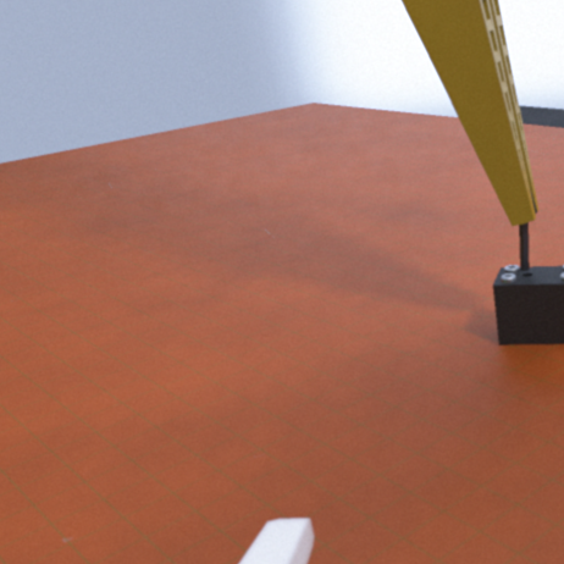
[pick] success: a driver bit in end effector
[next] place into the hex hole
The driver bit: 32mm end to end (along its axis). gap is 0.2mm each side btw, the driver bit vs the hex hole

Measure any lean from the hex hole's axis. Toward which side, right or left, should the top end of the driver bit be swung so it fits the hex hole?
left

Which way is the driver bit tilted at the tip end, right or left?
Left

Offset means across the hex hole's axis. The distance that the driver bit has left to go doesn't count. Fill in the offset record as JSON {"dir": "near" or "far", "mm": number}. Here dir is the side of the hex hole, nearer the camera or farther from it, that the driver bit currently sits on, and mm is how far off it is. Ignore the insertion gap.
{"dir": "far", "mm": 2.8}

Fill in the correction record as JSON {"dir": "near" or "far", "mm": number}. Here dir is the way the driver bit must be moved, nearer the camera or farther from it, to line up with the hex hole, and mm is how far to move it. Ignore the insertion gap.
{"dir": "near", "mm": 2.8}

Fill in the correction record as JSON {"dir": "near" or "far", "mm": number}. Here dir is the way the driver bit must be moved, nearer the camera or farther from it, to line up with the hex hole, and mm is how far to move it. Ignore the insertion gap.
{"dir": "near", "mm": 2.8}

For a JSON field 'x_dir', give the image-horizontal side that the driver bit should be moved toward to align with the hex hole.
right
